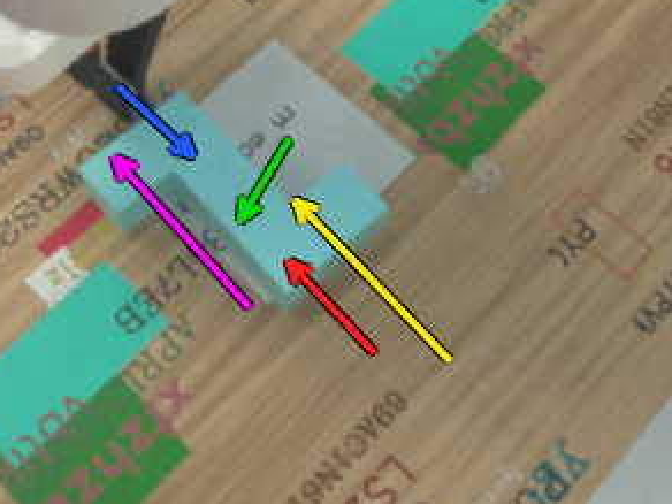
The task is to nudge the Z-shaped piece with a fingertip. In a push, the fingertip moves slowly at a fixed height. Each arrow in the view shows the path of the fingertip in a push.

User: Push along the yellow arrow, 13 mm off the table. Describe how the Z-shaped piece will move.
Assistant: It slides, and turns counterclockwise by about 15° (seen from above).
